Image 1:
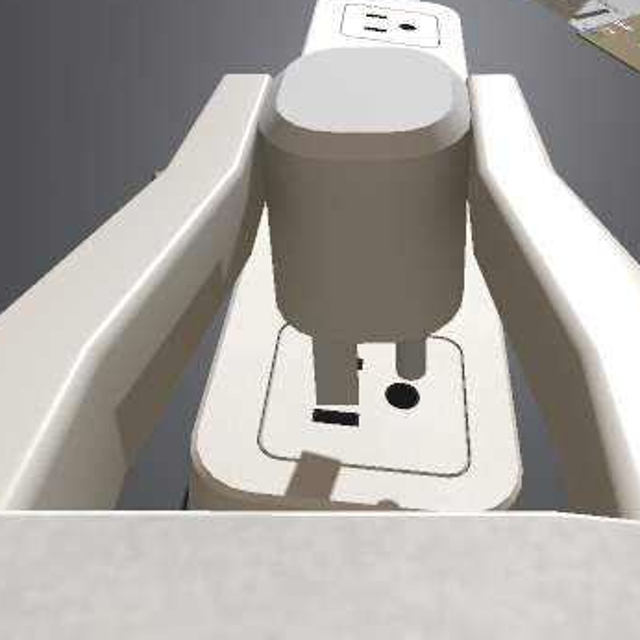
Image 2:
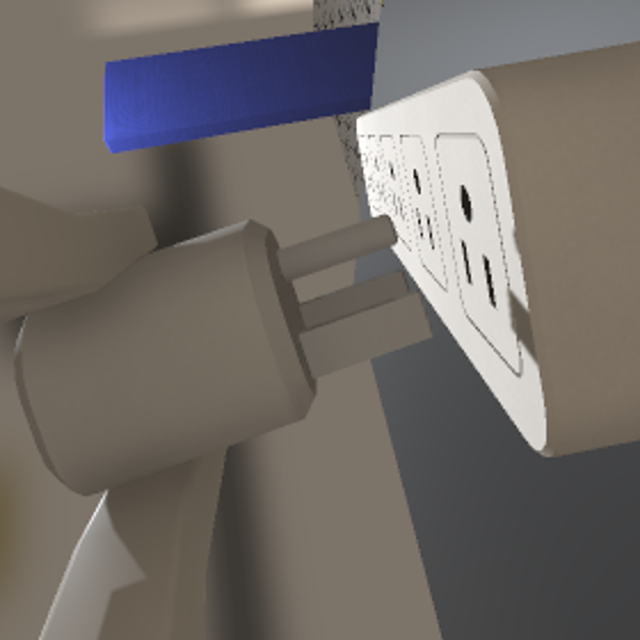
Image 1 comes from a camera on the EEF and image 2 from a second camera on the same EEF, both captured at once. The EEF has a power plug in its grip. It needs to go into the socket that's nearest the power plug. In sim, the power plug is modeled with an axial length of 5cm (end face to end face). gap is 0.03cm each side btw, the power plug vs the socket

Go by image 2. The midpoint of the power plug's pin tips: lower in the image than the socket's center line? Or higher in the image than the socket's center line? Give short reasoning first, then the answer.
Tip at (406, 266), socket at (471, 239)
Gap along the axis ≈ 11.9 mm
Pushed straight in, it lands at (486, 251)
Its miss has a component of 13.9 px toward the bottom of the picture
Scale that way ≈ 6.7 px/mm
Offset = 13.9 / 6.7 = 2.1 mm
So: Lower

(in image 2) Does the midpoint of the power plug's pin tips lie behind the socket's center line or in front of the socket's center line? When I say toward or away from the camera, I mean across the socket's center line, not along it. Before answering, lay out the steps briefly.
Image 2: tip at (406, 266), socket at (471, 239)
Image 1: tip at (373, 371), socket at (368, 392)
Let g be the gap along the axis, d the offset away from image 2's camera, and s the offset downward in image 2
s ≈ 2.1 mm
In image 2 it looks 10.0 mm out along the axis: 0.97 g + 0.23 d = 10.0
In image 1 it looks 3.2 mm out along the axis: 0.7 g + 0.68 d - 0.22 s = 3.2
Solving: g = 11.9 mm, d = -6.9 mm
So: In front

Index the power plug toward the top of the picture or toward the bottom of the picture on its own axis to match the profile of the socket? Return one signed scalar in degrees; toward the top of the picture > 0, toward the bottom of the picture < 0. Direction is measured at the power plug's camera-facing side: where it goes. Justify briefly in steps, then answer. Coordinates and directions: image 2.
Across its tip, its midline runs from (388, 212) to (423, 318)
Matched to the socket, that would run from (388, 212) to (423, 318)
So it's rolled about 0°
So: 0
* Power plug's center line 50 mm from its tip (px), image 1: (366, 88)
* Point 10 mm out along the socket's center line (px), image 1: (376, 348)
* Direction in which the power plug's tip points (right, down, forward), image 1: [0.00, 0.88, 0.48]
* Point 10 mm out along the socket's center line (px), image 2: (410, 251)
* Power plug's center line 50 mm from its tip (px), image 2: (72, 382)
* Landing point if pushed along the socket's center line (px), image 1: (364, 425)

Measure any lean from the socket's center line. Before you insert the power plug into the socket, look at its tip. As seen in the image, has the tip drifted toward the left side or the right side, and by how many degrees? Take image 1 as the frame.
The right side, 8 degrees

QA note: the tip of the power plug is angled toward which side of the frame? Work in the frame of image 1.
Right
